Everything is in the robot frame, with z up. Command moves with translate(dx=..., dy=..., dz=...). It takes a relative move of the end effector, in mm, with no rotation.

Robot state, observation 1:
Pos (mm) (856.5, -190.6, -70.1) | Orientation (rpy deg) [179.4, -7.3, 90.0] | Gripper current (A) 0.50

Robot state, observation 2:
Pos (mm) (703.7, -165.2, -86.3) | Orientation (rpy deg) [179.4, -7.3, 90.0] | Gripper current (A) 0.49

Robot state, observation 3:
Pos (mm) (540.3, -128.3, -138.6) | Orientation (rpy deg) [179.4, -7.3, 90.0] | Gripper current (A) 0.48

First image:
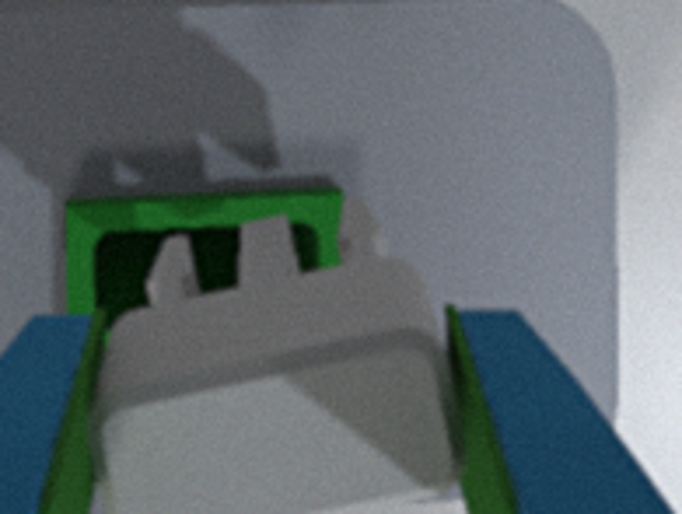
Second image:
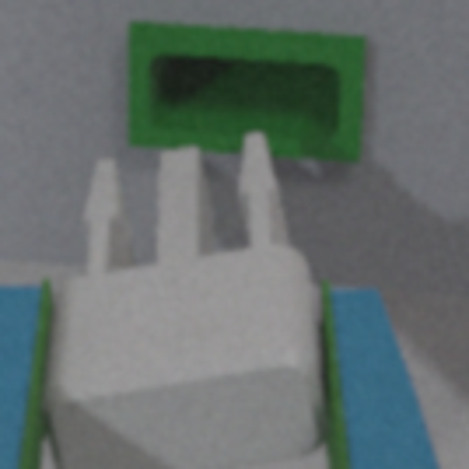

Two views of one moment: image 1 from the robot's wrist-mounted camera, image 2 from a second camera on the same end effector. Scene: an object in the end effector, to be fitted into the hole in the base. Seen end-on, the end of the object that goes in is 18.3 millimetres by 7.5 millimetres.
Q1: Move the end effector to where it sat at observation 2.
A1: translate(dx=163.4, dy=-36.9, dz=52.3)

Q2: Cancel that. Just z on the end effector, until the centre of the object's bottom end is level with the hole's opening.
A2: translate(dx=0.0, dy=0.0, dz=-10.3)

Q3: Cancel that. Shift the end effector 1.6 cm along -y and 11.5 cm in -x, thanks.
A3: translate(dx=-115.0, dy=-16.0, dz=0.0)
